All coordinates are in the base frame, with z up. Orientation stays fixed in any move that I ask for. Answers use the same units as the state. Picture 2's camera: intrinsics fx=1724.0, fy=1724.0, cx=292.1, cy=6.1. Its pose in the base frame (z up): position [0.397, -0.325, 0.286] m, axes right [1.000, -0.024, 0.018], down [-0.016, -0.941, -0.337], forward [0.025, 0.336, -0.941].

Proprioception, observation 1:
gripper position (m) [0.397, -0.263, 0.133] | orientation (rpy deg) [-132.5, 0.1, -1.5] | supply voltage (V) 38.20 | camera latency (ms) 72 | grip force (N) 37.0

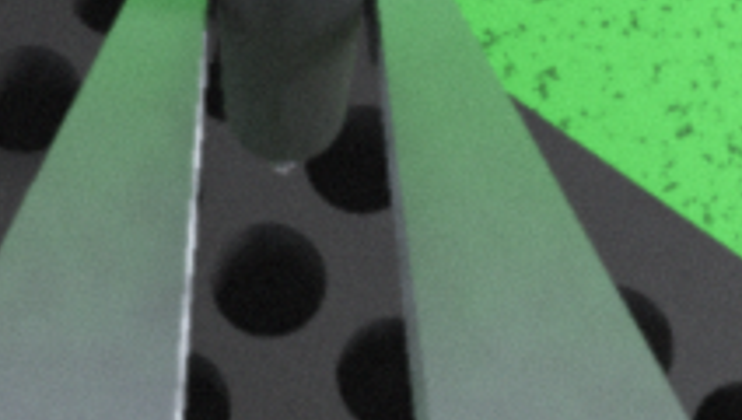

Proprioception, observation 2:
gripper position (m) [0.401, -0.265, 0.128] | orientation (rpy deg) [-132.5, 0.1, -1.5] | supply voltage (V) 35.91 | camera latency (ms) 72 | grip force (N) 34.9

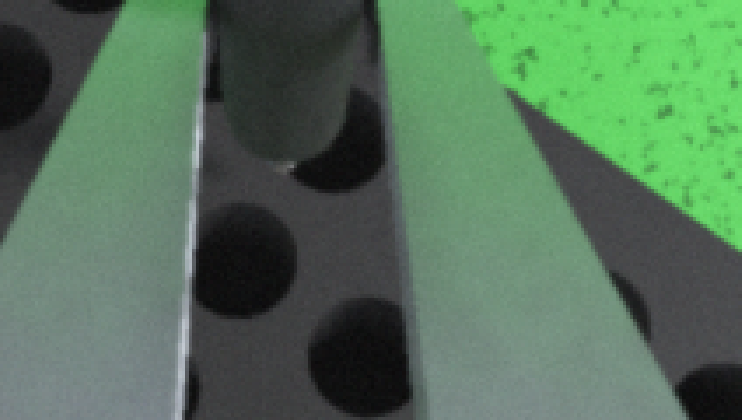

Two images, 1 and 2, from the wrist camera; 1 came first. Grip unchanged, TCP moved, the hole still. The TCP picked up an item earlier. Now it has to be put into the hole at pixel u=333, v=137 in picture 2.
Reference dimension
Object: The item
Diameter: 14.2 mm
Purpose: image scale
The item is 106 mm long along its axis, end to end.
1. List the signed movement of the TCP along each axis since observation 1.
[0.004, -0.002, -0.005]
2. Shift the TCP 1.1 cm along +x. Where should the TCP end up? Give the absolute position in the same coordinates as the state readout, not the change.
[0.412, -0.265, 0.128]
